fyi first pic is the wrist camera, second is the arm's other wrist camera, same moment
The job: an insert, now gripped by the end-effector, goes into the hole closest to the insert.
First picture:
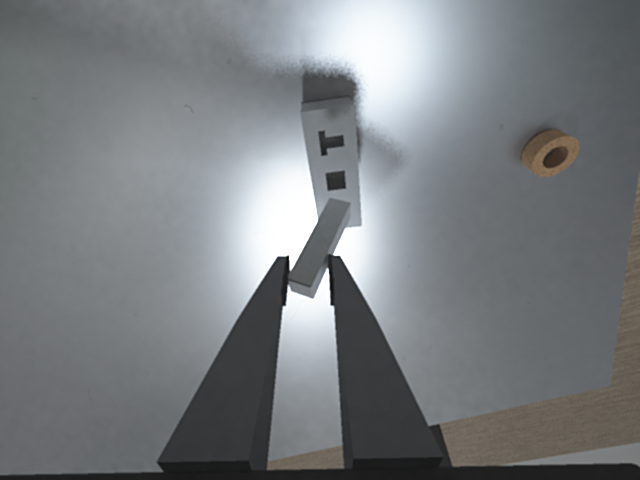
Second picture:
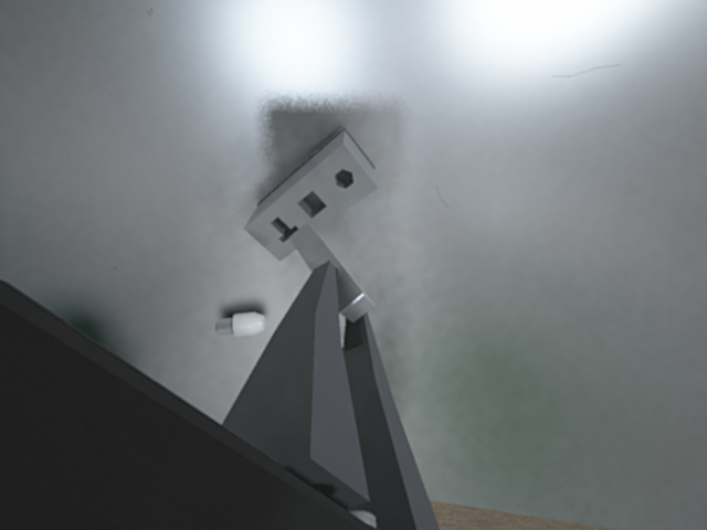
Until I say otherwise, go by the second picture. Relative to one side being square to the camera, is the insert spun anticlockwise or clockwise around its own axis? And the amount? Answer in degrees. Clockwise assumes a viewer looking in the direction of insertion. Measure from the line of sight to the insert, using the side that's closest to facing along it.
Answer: 6 degrees anticlockwise
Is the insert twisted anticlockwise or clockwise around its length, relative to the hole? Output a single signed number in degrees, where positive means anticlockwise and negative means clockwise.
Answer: -8
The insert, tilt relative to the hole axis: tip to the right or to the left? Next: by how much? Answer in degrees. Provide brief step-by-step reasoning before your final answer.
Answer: Tip at (304, 235)
30 mm back along its center line: (334, 277)
If it were straight, that would be at (294, 273)
The difference has a component of 40.3 px to the right
At about 2.62 px/mm, that's 40.3 / 2.62 = 15.4 mm
Its back end leans asin(15.4 / 30) = 31° that way, so its tip points to the left
Final answer: 31 degrees left
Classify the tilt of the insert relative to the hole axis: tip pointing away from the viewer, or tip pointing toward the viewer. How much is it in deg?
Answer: 0 degrees
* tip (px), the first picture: (340, 207)
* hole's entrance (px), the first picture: (335, 180)
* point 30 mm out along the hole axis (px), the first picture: (339, 202)
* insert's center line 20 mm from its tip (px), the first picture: (325, 237)
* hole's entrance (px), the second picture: (312, 204)
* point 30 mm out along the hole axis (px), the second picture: (305, 229)
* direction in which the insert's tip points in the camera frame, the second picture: [-0.50, -0.60, 0.63]
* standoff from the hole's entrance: 36.1 mm
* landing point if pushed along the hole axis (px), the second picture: (312, 204)
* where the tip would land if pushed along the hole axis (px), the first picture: (335, 180)
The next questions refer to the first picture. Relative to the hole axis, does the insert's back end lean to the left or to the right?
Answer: left
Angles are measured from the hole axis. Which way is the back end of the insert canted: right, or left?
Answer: It's canted left.
